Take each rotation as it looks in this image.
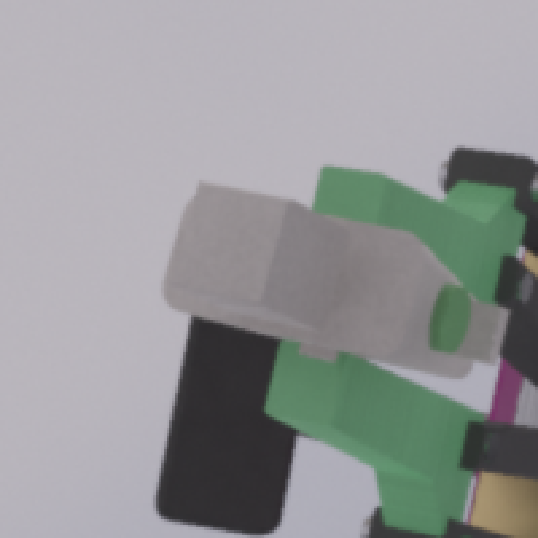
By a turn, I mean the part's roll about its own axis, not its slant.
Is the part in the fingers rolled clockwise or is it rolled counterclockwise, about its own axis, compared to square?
Clockwise
